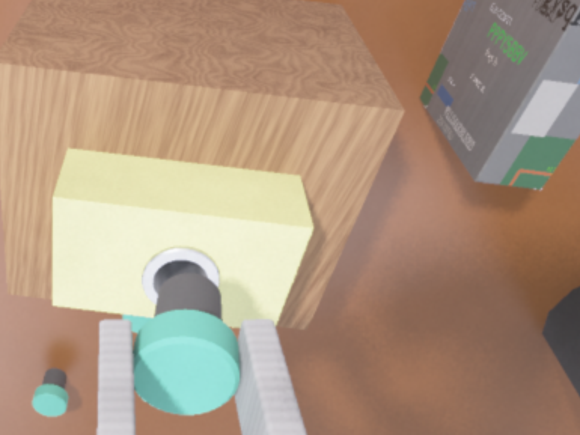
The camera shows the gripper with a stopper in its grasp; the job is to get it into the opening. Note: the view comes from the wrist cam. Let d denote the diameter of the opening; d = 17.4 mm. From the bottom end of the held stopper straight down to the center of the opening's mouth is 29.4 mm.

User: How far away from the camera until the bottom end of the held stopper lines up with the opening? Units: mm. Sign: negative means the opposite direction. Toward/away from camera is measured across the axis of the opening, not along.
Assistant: 17.1
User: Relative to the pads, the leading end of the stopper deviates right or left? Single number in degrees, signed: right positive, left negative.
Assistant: 8
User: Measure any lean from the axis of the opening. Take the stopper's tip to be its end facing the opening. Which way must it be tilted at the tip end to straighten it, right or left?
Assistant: left
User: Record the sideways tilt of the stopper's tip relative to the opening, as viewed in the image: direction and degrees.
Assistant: Right, 2°
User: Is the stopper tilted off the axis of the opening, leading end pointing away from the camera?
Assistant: yes
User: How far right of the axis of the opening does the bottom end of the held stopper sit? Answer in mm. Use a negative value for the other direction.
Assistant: 2.4
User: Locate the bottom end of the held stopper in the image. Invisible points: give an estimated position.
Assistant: [189, 299]
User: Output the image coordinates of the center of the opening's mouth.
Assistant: [180, 282]
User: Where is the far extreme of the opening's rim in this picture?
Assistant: [180, 304]
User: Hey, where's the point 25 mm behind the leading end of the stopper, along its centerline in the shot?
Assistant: [184, 367]
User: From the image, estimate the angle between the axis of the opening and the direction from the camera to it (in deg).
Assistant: 37°
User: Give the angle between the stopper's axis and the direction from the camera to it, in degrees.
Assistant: 37°
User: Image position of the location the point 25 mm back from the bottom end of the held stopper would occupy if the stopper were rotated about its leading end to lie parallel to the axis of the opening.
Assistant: [188, 370]
